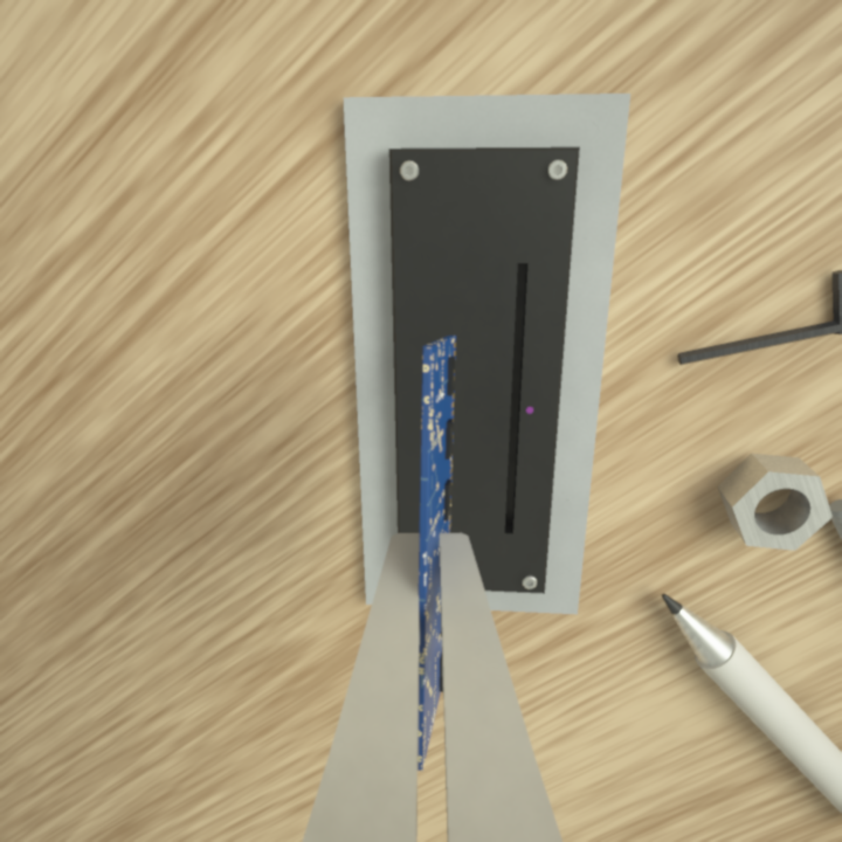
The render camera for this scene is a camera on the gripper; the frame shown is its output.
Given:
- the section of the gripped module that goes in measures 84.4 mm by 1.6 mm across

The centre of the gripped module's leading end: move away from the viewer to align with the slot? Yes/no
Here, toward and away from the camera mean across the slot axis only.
no
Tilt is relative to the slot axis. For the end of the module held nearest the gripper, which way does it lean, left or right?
left
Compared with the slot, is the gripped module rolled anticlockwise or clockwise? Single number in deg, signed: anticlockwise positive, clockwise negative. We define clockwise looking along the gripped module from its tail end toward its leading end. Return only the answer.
0
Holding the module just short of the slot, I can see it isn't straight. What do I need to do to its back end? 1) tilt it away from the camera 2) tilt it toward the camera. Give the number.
1
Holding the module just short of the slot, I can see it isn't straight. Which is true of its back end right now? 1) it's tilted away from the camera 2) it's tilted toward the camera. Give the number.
2
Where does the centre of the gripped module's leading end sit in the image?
[447, 508]
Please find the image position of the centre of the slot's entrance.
[515, 409]
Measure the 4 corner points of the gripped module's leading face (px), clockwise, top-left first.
[448, 344], [455, 344], [446, 658], [440, 658]
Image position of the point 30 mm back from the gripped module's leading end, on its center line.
[429, 554]
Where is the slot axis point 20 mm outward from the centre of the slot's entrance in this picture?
[519, 435]
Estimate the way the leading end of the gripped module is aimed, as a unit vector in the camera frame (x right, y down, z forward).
[0.16, -0.18, 0.97]
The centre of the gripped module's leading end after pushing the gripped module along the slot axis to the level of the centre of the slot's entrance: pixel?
[453, 440]
